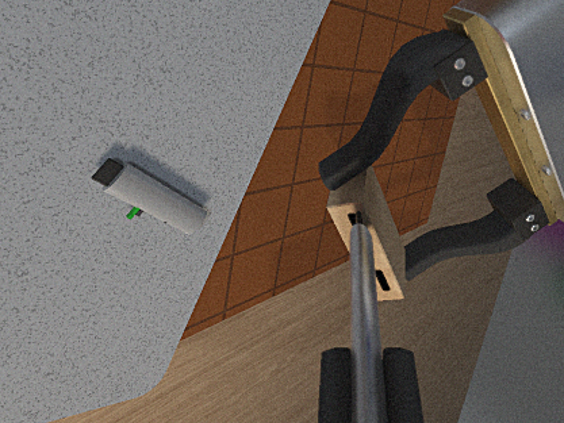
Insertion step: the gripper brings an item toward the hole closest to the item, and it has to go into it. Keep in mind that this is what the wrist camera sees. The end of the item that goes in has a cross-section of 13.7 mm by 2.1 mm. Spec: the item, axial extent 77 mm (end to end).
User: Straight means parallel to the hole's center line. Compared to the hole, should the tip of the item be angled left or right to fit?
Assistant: Right.
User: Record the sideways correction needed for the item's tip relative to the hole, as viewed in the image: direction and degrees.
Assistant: Right, 7.8°
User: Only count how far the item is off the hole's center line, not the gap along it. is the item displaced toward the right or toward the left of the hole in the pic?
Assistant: toward the right
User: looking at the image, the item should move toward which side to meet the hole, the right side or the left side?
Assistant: the left side
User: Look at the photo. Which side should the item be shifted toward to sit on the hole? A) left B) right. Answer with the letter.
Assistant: A
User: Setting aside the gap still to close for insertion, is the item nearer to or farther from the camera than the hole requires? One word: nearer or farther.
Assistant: nearer
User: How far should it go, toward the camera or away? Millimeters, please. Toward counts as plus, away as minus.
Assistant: -3 mm
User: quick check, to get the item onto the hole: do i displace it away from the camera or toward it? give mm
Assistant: away from the camera, 3 mm
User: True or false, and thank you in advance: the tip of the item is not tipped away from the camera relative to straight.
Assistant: False
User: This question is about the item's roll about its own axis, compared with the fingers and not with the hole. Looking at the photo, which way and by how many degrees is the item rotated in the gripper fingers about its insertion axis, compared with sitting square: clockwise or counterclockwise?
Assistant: counterclockwise, 8.8°
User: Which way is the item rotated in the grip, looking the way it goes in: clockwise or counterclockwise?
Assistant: counterclockwise
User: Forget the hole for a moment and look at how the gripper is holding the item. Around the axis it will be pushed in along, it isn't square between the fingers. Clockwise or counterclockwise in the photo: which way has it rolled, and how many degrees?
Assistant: counterclockwise, 8.8 degrees
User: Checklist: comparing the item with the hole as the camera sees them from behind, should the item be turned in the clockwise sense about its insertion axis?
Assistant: No
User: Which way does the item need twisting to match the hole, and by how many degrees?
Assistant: Counterclockwise, 10.2°
